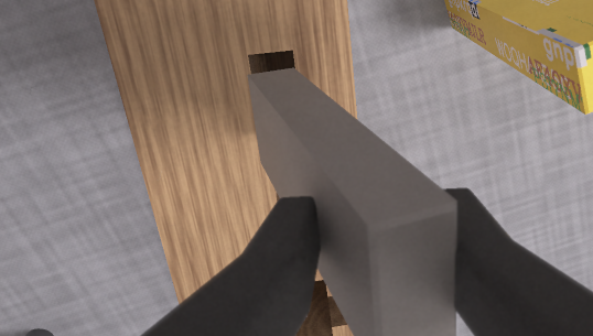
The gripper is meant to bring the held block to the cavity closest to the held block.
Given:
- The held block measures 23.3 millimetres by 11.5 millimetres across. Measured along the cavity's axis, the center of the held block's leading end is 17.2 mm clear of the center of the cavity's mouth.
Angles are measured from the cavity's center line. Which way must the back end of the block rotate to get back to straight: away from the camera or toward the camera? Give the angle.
Away from the camera, 4°
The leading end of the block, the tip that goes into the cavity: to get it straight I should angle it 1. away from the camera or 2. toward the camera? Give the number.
2
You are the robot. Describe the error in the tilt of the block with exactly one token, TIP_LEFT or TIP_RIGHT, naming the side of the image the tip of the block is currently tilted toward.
TIP_LEFT
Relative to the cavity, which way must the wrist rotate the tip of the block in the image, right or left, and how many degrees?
Right, 13 degrees
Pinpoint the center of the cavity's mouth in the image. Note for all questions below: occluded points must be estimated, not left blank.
(276, 93)
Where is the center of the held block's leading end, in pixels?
(276, 115)
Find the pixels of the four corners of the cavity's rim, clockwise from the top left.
(247, 54), (292, 50), (303, 130), (261, 135)
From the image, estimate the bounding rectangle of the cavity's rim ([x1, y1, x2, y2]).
[247, 50, 303, 135]
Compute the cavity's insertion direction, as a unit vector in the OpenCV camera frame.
[-0.16, -0.39, 0.91]
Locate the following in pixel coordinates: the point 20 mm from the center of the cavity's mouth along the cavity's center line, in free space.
(276, 118)
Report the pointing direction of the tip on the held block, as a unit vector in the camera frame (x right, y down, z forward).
[-0.38, -0.32, 0.87]
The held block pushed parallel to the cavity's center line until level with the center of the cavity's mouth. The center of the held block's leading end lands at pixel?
(276, 94)
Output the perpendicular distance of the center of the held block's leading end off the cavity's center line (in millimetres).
0.0 mm
